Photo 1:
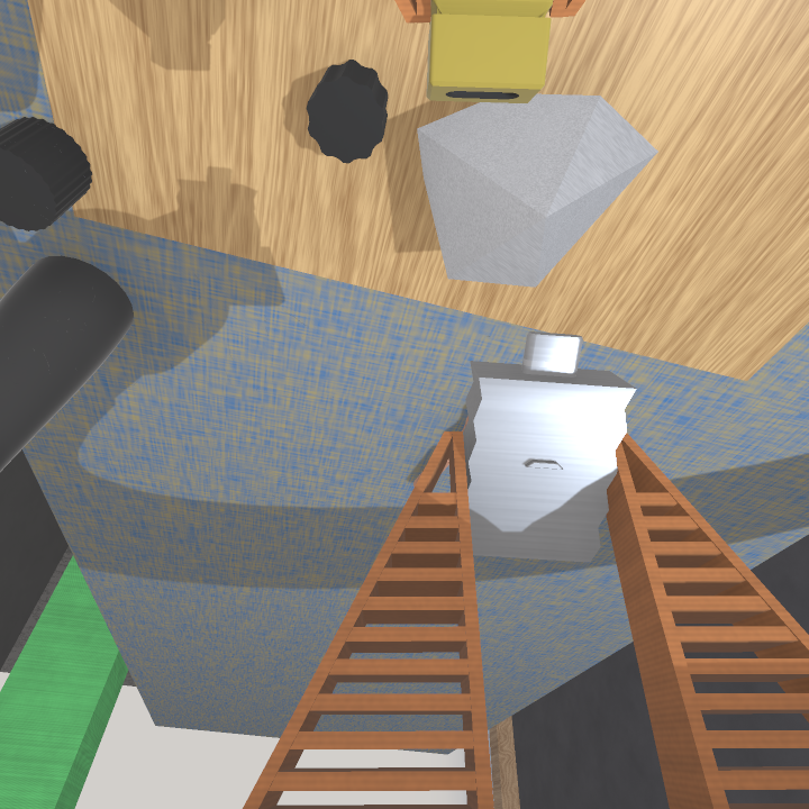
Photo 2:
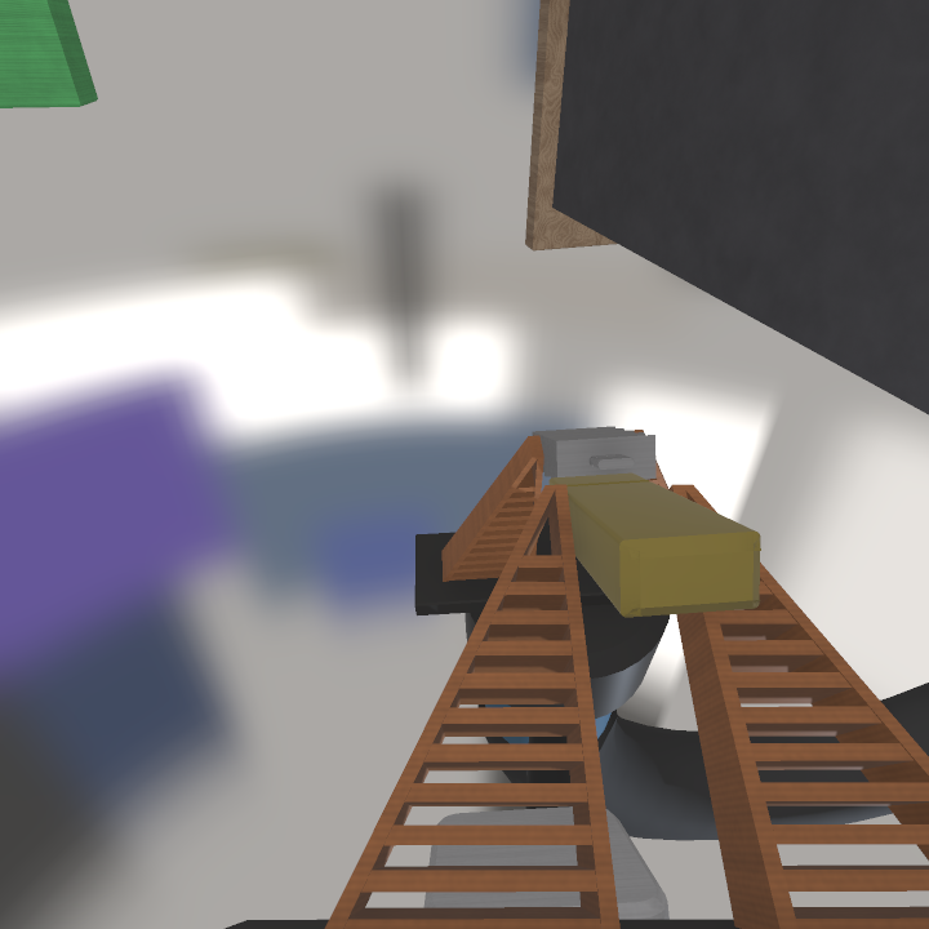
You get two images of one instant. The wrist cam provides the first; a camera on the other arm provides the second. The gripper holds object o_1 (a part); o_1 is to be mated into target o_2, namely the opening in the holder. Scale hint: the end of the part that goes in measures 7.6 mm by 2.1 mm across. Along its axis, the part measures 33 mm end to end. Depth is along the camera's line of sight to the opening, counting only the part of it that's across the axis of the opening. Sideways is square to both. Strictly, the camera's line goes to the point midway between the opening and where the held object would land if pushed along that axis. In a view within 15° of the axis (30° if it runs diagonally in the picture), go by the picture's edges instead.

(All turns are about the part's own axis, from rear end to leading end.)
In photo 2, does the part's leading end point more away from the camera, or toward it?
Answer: toward
